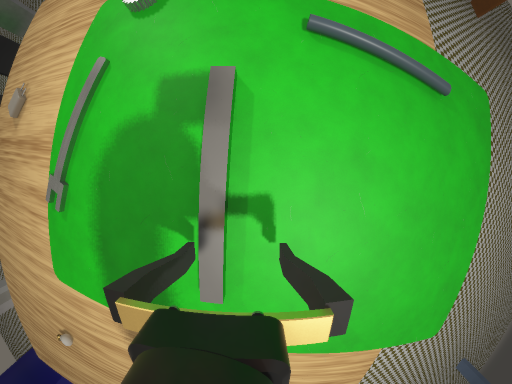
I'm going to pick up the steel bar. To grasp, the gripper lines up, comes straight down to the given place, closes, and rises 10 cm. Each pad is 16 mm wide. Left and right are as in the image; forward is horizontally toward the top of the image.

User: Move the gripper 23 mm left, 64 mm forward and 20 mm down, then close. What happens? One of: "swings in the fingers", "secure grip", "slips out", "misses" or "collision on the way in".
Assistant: secure grip

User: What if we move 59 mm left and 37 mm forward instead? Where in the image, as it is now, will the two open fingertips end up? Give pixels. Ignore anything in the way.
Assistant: (131, 206) and (205, 208)

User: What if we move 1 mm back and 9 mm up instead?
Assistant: (191, 255) and (280, 256)

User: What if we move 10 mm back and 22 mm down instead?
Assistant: (202, 252) and (276, 253)
